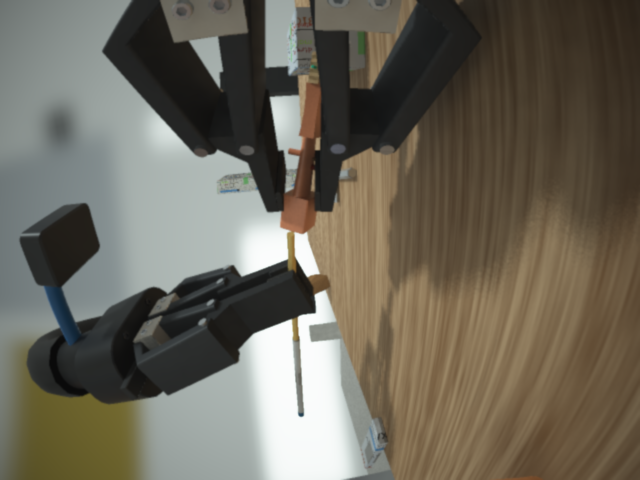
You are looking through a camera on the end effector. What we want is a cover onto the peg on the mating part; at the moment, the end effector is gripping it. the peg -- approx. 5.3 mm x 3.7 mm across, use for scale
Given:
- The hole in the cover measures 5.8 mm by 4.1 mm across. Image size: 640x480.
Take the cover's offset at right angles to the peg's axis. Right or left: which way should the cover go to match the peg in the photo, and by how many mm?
Left, 3 mm
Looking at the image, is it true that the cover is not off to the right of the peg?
No
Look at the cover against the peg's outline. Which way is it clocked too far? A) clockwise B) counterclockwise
A
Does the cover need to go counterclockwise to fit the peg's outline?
Yes
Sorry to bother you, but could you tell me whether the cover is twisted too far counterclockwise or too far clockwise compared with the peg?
Clockwise
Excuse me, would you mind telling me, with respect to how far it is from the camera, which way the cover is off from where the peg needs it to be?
Too near the camera
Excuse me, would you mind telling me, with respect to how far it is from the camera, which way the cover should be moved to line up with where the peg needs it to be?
Farther from the camera
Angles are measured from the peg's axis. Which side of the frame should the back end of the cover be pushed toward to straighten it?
Left
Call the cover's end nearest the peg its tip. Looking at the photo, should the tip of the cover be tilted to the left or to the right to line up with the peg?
To the right.
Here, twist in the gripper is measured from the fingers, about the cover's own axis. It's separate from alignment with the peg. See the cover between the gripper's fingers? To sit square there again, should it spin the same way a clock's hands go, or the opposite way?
It should spin the opposite way to a clock's hands, by 22°.
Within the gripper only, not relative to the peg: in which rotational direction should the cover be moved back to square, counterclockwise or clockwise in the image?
Counterclockwise
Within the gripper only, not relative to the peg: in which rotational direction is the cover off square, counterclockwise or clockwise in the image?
Clockwise
